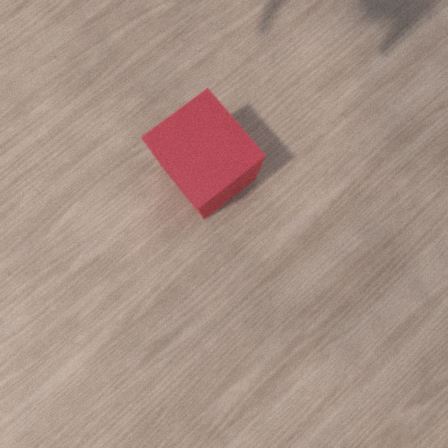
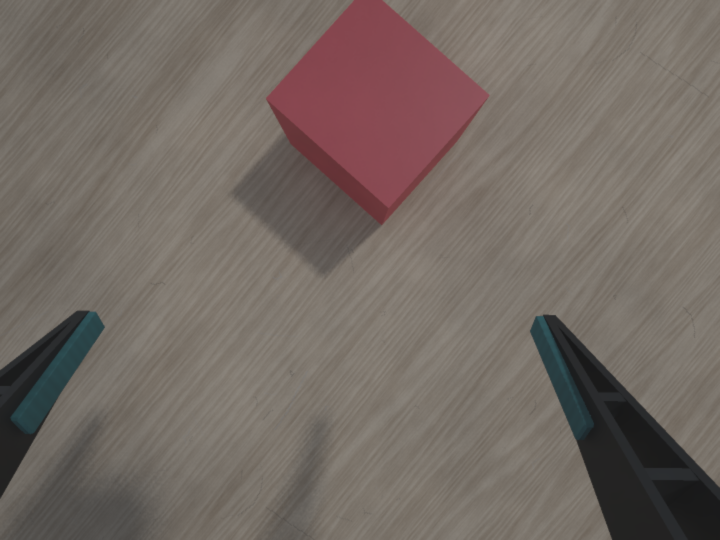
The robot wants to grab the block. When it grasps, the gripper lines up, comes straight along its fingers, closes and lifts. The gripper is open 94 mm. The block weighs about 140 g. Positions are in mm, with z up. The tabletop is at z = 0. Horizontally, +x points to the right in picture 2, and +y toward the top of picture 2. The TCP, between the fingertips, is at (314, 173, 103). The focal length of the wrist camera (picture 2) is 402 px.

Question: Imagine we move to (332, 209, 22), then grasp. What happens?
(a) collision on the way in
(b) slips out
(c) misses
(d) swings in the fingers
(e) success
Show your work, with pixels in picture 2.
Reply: Open fingertips: (268, 212) and (492, 213)
Their height above the table: 22 mm
Way in: clear.
The fingers overlap it by 7 mm from their tips.
They meet a corner or a slope.
That's too steep for friction to hold.
Answer: b
